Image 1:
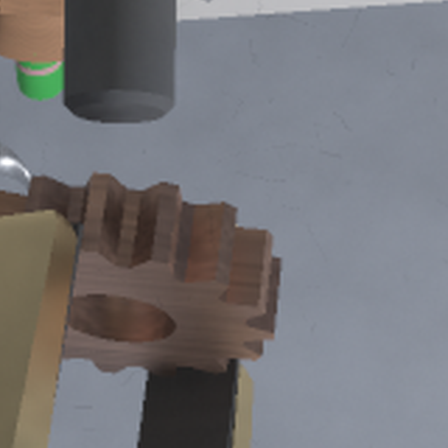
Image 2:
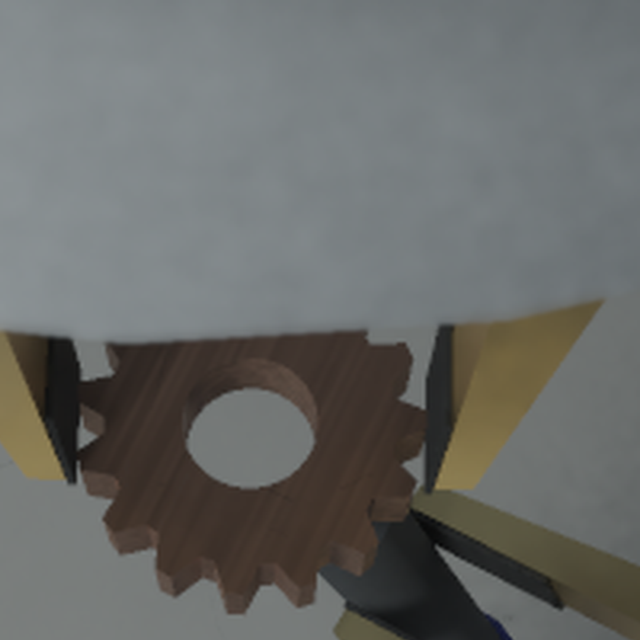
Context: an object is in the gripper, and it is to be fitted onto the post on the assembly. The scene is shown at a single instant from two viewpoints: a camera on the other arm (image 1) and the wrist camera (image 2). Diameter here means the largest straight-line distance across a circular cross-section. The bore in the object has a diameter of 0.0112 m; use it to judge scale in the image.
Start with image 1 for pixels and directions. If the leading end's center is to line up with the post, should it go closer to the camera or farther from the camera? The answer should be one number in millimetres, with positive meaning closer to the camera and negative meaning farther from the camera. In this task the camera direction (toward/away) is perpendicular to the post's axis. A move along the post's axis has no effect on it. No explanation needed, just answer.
+5
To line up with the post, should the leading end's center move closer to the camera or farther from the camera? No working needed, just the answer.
closer
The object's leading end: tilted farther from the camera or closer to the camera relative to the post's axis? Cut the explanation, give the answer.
farther
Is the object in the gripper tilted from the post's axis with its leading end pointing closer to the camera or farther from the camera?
farther
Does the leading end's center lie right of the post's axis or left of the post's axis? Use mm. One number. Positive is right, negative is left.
+1
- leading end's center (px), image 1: (126, 245)
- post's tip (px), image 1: (118, 113)
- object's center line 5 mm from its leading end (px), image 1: (119, 294)
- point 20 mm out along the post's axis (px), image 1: (115, 330)
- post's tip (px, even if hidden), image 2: (334, 507)
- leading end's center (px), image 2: (250, 450)
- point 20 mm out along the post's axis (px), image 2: (269, 430)
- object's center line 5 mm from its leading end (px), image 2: (250, 432)
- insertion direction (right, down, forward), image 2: [0.32, 0.20, 0.93]
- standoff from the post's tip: 12 mm
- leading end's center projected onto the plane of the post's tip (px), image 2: (289, 494)
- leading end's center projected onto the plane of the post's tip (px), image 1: (128, 124)
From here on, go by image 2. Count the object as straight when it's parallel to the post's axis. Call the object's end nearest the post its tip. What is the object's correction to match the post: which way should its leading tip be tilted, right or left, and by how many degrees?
Right, 17 degrees
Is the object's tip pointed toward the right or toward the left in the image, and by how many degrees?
Toward the left, 17°
